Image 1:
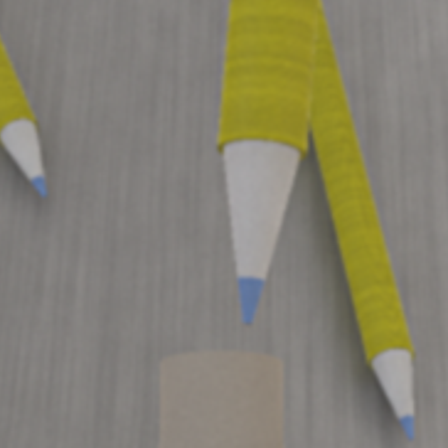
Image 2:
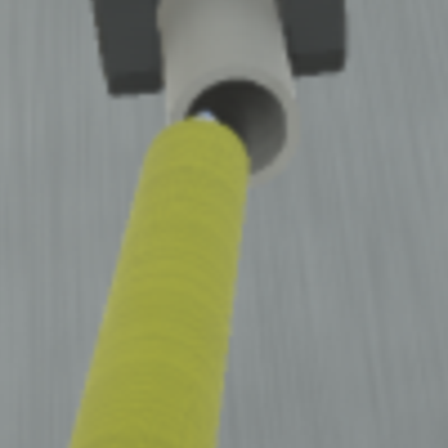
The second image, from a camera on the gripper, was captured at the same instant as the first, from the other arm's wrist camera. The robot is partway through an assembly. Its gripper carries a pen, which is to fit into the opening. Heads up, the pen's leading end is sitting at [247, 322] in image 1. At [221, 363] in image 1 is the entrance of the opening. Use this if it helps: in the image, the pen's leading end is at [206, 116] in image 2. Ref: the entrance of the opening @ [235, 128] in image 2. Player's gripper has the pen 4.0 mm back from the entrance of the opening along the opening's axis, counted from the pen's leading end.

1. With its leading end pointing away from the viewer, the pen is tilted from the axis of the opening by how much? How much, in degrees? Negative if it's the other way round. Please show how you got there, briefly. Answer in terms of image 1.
Leading end at [247, 322]
30 mm back along its center line: [269, 63]
If it were straight, that would be at [246, 71]
The difference has a component of 8.9 px toward the viewer
At about 3.6 px/mm, that's 8.9 / 3.6 = 2.5 mm
Its back end leans asin(2.5 / 30) = 5° that way, so its leading end points away from the viewer
Final answer: 5
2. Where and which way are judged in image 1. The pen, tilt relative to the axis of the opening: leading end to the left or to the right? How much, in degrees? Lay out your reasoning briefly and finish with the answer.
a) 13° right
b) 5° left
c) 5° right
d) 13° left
Leading end at [247, 322]
30 mm back along its center line: [269, 63]
If it were straight, that would be at [246, 71]
The difference has a component of 21.9 px to the right
At about 8.69 px/mm, that's 21.9 / 8.69 = 2.5 mm
Its back end leans asin(2.5 / 30) = 5° that way, so its leading end points to the left
Final answer: b
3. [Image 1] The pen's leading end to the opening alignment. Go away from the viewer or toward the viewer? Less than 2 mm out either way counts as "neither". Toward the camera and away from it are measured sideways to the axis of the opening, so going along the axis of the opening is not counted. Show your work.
Image 1: leading end at [247, 322], opening at [221, 363]
Image 2: leading end at [206, 116], opening at [235, 128]
Let g be the gap along the axis, d the offset away from image 1's camera, and s the offset to the right in image 1
s ≈ 3.0 mm
In image 1 it looks 4.6 mm out along the axis: 0.98 g - 0.2 d = 4.6
In image 2 it looks -1.7 mm out along the axis: 0.34 g + 0.94 d - 0.06 s = -1.7
Solving: g = 4.1 mm, d = -3.1 mm
Final answer: Away
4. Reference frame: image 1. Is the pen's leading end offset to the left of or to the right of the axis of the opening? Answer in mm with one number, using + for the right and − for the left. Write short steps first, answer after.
Leading end at [247, 322], opening at [221, 363]
Gap along the axis ≈ 4.0 mm
Pushed straight in, it lands at [247, 358]
Its miss has a component of 26.2 px to the right
Scale that way ≈ 8.87 px/mm
Offset = 26.2 / 8.87 = 3.0 mm
Final answer: 3.0
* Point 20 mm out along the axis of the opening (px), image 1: [221, 195]
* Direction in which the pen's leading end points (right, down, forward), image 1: [-0.08, 0.99, -0.10]
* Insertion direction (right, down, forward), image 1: [0.00, 0.98, -0.18]
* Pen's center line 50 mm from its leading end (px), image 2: [177, 268]
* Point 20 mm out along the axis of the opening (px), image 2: [245, 196]
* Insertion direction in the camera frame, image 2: [0.02, -0.42, 0.91]
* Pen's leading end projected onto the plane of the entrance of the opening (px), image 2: [204, 104]
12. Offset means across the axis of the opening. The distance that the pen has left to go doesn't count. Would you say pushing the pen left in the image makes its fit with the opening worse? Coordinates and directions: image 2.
Yes
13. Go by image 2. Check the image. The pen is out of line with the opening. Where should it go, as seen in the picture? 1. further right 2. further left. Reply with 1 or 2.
1
